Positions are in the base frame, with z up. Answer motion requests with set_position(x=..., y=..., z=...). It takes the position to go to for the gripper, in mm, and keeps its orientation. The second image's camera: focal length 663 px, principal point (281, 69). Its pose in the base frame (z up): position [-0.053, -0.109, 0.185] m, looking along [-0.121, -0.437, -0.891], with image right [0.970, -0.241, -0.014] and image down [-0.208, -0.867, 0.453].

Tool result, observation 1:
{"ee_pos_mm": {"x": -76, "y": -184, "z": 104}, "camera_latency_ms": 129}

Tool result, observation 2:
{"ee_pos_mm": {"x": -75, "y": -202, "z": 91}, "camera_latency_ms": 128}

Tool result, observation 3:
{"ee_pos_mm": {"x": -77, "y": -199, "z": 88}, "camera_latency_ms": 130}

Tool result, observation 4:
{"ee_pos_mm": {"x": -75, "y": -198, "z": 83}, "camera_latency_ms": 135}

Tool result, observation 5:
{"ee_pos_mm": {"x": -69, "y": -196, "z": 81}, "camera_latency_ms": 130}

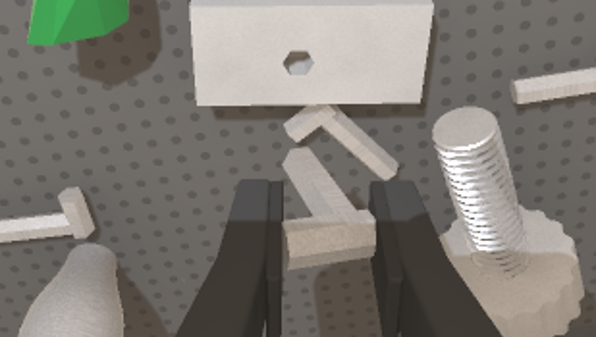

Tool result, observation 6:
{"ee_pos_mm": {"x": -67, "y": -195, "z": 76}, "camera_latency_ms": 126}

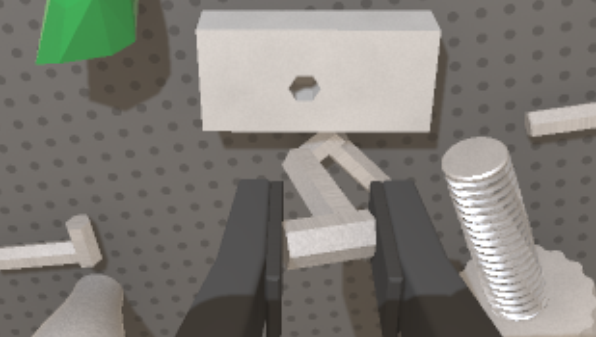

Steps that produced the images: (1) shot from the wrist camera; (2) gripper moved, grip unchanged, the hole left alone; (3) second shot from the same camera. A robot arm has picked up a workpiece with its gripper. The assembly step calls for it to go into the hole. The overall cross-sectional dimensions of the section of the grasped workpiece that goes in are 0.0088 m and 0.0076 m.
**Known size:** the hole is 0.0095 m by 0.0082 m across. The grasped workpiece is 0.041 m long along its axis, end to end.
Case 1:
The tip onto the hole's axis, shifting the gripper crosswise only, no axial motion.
set_position(x=-65, y=-196, z=76)
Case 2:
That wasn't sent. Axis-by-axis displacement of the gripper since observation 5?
{"x": 2, "y": 1, "z": -5}
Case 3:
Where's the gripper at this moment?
{"x": -67, "y": -195, "z": 76}
